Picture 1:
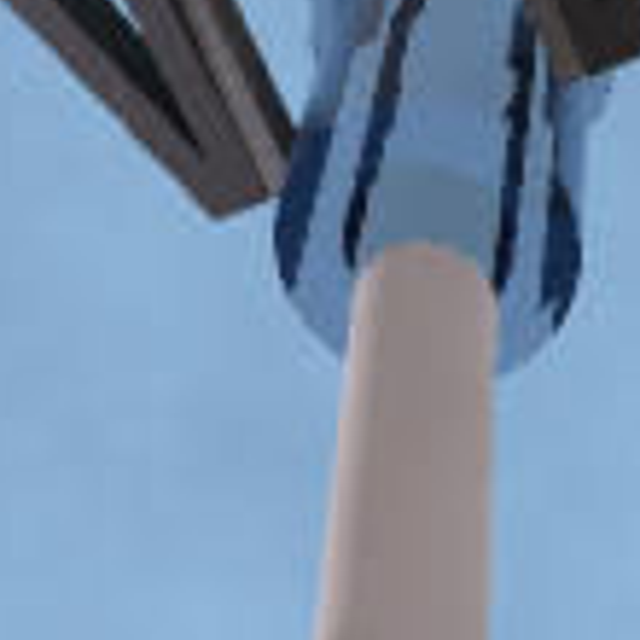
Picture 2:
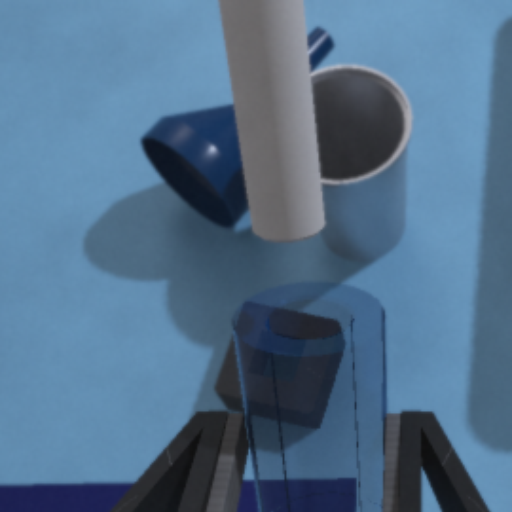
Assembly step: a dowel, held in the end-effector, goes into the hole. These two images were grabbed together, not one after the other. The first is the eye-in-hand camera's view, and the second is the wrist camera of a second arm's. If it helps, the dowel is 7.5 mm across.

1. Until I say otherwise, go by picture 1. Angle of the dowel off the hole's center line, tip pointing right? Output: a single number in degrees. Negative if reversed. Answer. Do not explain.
-2
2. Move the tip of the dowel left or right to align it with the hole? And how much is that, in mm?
left, 0.4 mm
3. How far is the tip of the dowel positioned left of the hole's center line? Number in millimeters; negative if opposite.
-0.4
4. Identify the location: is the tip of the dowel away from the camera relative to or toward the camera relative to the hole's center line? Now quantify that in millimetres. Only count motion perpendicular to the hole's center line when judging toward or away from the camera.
toward, 1.6 mm
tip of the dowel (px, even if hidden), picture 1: [425, 305]
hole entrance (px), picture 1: [428, 249]
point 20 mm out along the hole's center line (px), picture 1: [400, 411]
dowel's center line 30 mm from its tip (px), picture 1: [405, 598]
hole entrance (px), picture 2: [309, 316]
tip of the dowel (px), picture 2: [289, 230]
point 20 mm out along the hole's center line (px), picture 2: [294, 136]
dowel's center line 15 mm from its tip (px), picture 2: [270, 77]
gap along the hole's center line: 10.7 mm
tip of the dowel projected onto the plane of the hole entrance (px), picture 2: [297, 321]
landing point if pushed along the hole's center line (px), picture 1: [439, 223]
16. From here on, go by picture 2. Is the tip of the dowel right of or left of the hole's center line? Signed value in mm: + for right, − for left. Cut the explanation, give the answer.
-1.3
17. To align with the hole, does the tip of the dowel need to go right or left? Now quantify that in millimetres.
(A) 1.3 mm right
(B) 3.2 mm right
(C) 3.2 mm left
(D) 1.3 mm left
A
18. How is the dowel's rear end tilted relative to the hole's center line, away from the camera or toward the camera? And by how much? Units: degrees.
away, 1°
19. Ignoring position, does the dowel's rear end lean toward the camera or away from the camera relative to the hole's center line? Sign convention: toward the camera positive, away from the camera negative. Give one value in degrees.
-1
